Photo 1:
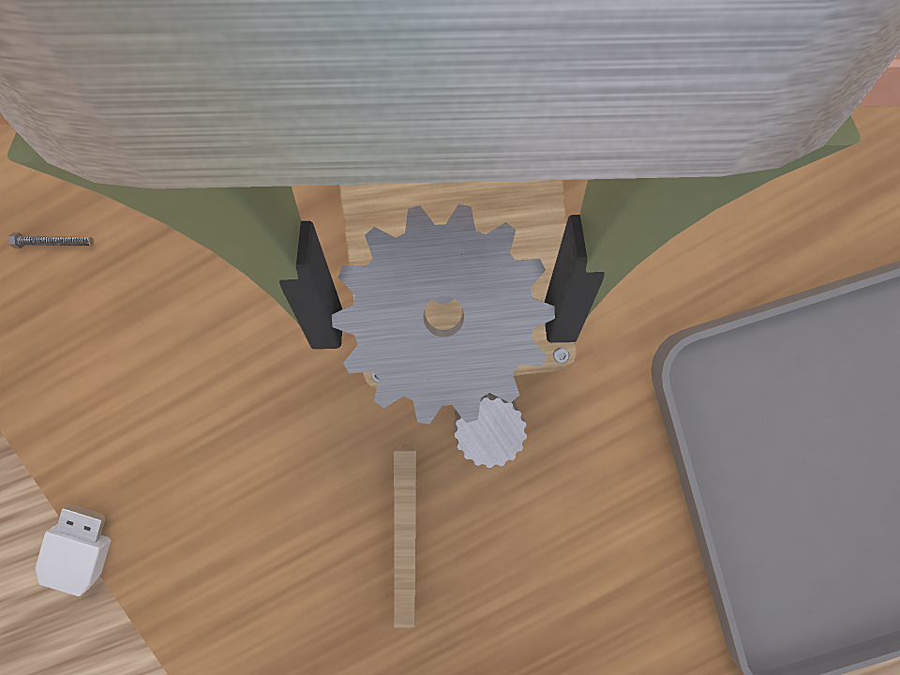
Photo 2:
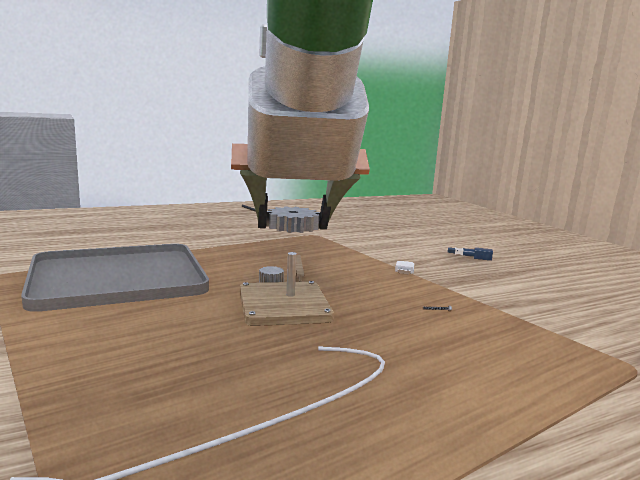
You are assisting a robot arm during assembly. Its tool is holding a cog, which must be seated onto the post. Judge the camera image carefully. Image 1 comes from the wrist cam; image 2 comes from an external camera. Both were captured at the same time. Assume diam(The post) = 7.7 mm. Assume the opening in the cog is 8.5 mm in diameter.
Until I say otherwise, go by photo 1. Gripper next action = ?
Shift the cog 0.0037 m toward the top of the picture. Then slide it straight on.
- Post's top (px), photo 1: (442, 289)
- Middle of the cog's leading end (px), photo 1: (443, 311)
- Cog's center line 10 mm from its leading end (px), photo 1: (443, 315)
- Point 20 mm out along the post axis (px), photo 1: (442, 294)
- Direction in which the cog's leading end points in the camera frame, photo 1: [-0.02, -0.13, 0.99]
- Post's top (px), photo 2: (292, 253)
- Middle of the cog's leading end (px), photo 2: (292, 226)
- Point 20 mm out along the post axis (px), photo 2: (293, 231)
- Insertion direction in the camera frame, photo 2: [-0.05, 0.96, 0.26]
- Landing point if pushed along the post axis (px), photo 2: (291, 252)
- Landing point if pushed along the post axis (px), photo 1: (443, 303)
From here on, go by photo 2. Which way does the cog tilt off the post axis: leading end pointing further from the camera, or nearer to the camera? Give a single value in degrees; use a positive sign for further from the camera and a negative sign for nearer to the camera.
0
